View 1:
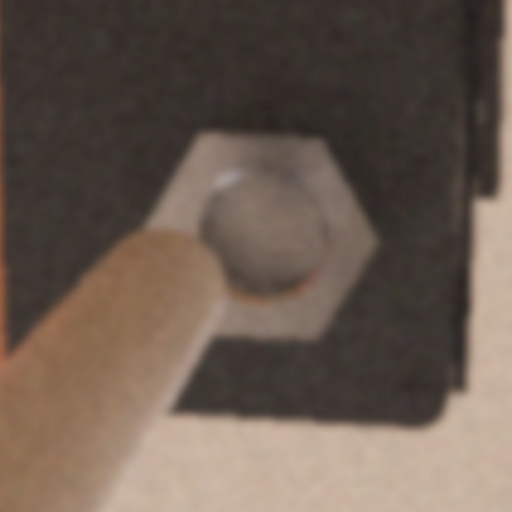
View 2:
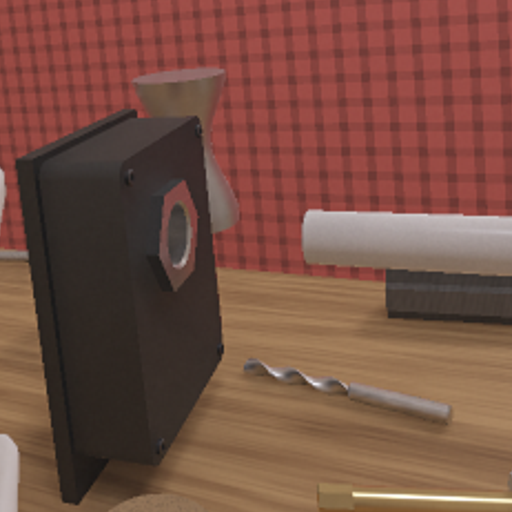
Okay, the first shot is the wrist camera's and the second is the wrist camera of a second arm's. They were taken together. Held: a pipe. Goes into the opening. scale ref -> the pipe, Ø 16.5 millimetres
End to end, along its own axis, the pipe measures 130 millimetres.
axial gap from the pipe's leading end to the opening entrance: 41.5 mm
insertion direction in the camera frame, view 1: [0.19, -0.23, 0.95]
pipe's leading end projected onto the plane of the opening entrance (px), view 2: [186, 233]

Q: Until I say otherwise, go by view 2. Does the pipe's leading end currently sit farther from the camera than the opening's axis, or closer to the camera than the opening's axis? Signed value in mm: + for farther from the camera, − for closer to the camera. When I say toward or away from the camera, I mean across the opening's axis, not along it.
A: +6.1

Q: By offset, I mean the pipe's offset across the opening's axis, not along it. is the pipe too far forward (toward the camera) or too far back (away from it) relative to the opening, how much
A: too far back, 6.1 mm
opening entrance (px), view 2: [179, 234]
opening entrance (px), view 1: [259, 237]
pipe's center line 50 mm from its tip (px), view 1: [74, 408]
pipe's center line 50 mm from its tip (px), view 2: [480, 244]
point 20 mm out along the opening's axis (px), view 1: [236, 266]
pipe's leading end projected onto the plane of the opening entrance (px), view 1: [222, 225]
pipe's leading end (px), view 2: [308, 236]
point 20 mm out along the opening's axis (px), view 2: [237, 236]

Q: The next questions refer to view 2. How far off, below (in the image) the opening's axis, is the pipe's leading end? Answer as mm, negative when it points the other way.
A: -0.5
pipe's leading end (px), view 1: [163, 289]
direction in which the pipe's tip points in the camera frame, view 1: [0.15, -0.23, 0.96]
